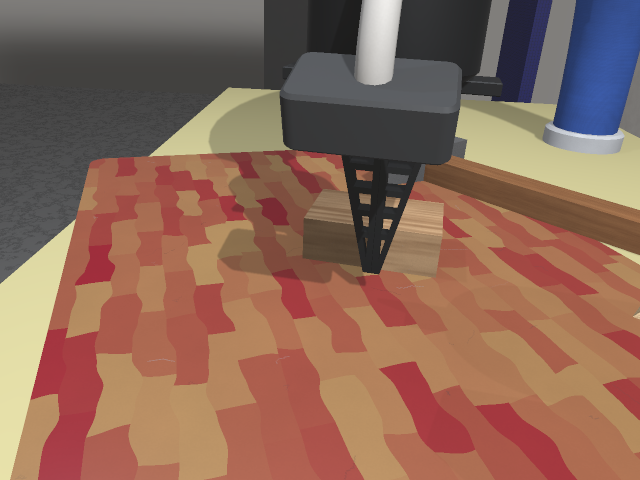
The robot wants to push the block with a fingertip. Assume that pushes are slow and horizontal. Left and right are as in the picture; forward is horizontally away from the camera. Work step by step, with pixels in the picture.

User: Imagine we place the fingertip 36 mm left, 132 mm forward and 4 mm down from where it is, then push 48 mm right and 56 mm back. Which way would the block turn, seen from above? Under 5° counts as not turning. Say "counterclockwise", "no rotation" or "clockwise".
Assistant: Center of mass: (375, 229)
Path: (311, 193) to (378, 224)
Looking along the push, its line passes 11 mm left of the center of mass.
The fingertip meets that side 54° from head-on, so it slides along it, and the force ends up near the center of mass.
Answer: no rotation
